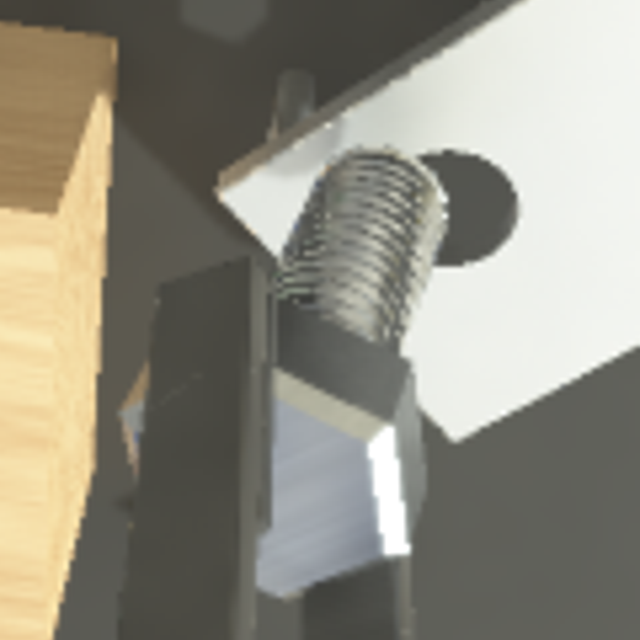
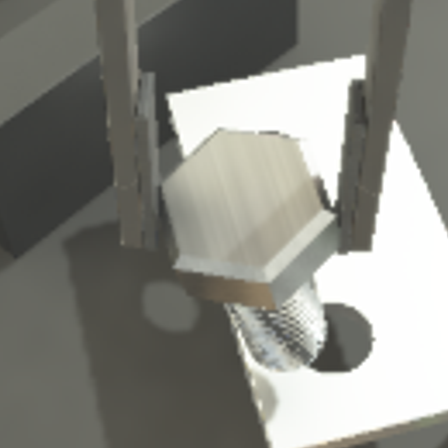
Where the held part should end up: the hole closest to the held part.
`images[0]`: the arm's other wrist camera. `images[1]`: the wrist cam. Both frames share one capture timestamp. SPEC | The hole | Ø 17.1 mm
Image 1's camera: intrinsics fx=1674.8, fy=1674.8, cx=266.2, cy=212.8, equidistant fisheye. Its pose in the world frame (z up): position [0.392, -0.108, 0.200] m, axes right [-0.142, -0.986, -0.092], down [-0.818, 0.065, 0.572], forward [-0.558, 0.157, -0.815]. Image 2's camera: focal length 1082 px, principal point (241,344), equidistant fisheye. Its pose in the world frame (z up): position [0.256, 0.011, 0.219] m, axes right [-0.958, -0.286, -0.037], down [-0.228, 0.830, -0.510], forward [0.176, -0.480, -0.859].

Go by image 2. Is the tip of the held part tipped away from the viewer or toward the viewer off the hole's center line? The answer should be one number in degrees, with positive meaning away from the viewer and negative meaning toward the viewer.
8
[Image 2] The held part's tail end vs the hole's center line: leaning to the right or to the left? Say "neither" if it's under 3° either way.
Left
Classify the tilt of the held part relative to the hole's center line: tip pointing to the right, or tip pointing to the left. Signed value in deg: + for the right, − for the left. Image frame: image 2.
7
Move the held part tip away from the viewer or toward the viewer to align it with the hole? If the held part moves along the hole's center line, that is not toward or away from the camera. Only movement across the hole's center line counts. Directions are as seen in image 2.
Away
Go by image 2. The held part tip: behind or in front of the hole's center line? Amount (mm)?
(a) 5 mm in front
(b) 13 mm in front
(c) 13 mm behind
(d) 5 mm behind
a
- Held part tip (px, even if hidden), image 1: (381,203)
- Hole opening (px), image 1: (448,210)
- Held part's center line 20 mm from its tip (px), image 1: (341,298)
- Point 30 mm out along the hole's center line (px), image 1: (447,371)
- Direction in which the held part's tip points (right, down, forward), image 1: [0.26, -0.50, 0.82]
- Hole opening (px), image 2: (332,337)
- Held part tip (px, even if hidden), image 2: (286,335)
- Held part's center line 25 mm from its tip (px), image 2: (267,277)
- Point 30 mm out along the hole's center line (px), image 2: (337,249)
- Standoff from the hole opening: 9 mm
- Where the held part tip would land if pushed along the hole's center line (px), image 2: (286,358)
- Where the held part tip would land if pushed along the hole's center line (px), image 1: (384,161)
